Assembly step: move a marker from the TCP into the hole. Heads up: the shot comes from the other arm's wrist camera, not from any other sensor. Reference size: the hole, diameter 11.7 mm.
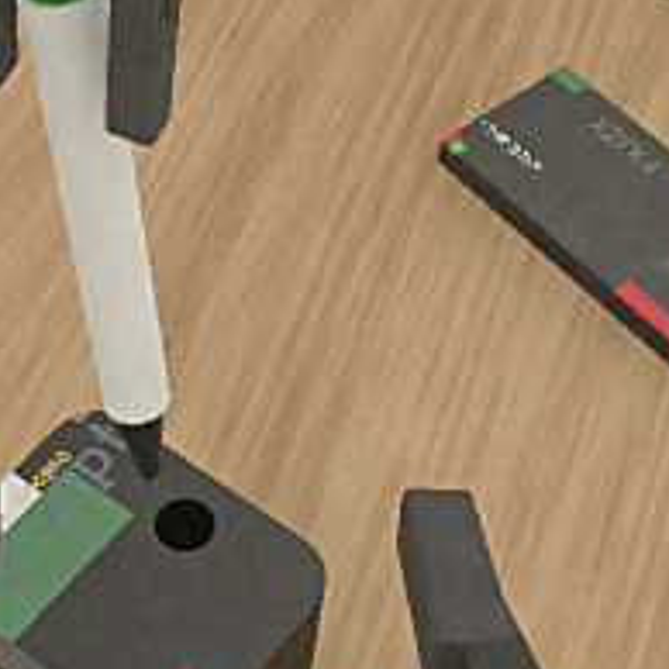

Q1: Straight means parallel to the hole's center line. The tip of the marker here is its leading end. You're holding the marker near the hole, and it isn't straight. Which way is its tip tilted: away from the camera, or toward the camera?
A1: toward
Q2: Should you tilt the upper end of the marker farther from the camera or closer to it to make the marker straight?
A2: closer
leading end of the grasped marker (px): x=154, y=496
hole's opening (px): x=185, y=524
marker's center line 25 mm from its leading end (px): x=135, y=394
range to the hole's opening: 27.6 cm
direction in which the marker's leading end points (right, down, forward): [0.09, 0.63, 0.77]
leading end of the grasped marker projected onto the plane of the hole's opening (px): x=156, y=528
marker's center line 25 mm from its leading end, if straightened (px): x=150, y=416
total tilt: 13.1°
